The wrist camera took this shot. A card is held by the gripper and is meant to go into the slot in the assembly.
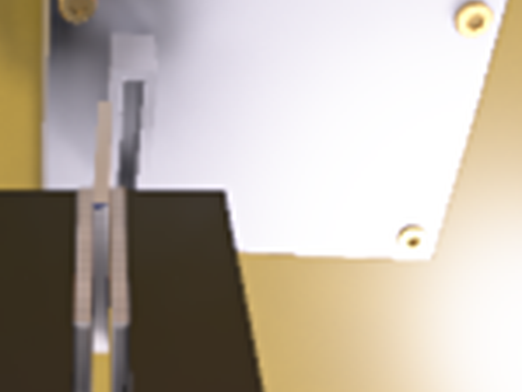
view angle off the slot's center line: 30 deg
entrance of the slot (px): [129, 152]
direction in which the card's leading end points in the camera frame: [0.02, -0.56, 0.83]
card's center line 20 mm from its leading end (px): [102, 235]
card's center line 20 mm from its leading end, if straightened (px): [105, 240]
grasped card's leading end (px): [105, 169]

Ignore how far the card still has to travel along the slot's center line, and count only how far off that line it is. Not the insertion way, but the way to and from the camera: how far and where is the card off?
1.5 mm too far from the camera
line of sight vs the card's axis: 28 deg
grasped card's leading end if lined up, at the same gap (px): [129, 161]

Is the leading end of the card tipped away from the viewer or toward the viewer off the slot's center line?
away

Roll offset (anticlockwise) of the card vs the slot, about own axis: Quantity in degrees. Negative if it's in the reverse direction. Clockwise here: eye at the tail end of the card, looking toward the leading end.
2
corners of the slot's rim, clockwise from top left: [123, 81], [144, 81], [134, 218], [115, 217]
